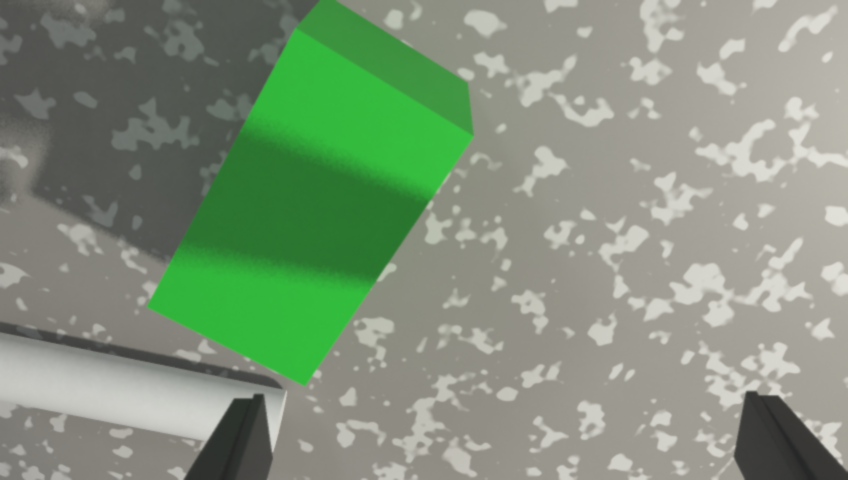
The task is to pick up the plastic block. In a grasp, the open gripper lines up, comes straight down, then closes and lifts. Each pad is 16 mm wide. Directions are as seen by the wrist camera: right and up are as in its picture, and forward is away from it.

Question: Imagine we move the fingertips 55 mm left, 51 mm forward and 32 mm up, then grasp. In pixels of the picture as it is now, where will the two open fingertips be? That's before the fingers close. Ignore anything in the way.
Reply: (94, 254) and (442, 250)

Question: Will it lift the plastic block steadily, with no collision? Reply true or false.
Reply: true

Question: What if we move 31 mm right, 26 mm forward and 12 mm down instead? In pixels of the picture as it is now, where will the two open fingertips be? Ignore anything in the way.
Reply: (427, 453) and (829, 451)

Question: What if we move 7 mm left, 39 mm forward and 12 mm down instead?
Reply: (273, 437) and (645, 435)
